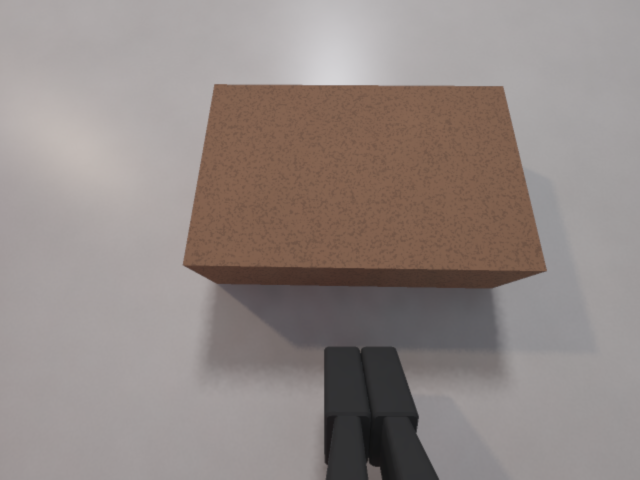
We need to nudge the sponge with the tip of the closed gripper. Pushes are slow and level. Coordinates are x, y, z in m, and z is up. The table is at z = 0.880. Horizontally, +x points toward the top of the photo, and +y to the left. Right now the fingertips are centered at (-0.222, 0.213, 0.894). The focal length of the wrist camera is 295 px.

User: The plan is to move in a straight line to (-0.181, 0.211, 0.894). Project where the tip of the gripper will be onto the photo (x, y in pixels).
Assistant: (359, 229)

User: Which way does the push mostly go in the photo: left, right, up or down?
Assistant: up

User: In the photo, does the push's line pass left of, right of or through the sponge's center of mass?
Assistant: Through it

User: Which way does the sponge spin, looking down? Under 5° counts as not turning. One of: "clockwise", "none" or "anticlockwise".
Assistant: none

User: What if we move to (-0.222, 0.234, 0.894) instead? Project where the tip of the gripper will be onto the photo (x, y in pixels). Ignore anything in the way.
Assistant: (283, 369)

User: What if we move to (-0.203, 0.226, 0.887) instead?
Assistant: (315, 300)

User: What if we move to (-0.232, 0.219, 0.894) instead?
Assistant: (339, 410)

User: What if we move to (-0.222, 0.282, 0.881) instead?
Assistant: (139, 365)
